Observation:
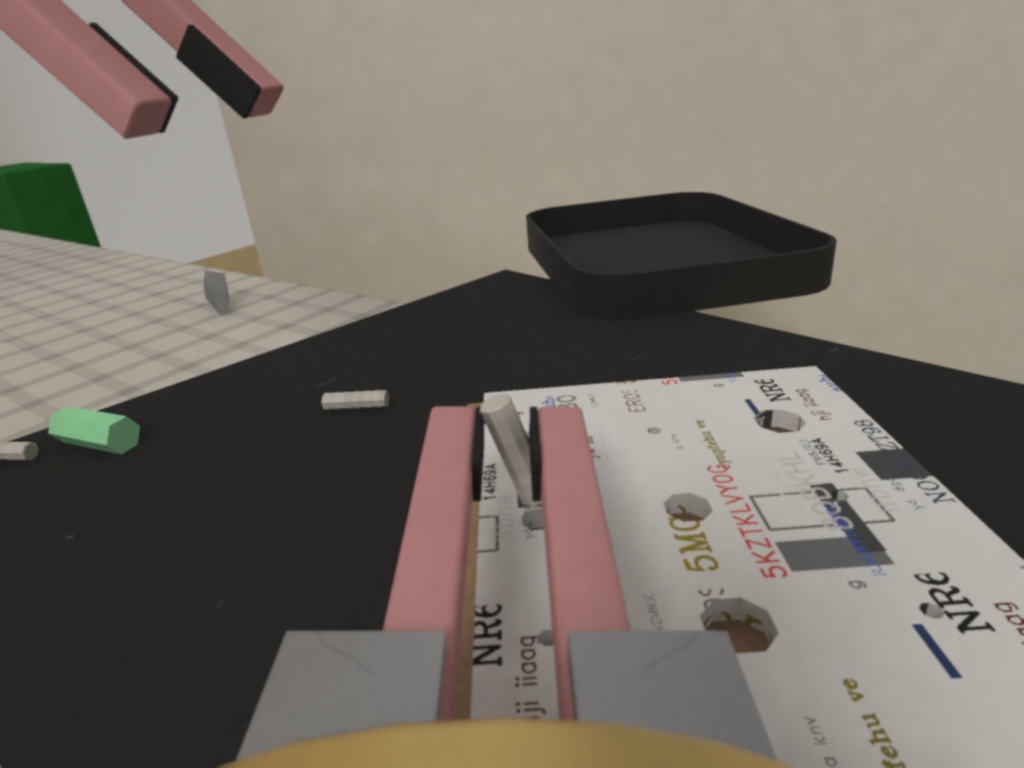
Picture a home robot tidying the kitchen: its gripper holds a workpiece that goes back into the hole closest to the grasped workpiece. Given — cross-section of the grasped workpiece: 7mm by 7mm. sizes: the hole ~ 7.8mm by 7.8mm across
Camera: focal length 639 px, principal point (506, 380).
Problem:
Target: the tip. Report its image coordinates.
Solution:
(536, 497)
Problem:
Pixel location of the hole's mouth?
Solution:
(537, 518)
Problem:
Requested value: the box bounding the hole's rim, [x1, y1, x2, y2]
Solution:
[521, 508, 553, 528]
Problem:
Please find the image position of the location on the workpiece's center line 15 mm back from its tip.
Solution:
(514, 446)
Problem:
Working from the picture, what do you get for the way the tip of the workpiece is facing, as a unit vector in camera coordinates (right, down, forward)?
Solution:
[0.36, 0.84, 0.40]
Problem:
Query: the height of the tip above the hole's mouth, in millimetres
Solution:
7.3
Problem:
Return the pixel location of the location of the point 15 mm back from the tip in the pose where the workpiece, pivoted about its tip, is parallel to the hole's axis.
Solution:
(532, 443)
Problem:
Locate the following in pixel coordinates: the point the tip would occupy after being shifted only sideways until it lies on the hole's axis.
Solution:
(535, 493)
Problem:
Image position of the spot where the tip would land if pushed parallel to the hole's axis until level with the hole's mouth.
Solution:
(538, 521)
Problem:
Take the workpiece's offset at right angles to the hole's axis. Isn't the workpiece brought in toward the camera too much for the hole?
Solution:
Yes
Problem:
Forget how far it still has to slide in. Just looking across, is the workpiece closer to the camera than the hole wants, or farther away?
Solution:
closer
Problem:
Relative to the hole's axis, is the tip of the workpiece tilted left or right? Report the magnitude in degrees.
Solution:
16° right
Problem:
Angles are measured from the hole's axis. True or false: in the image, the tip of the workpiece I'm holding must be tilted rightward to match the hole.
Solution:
False
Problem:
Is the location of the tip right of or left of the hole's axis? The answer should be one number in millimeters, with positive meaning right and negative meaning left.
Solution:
0.2
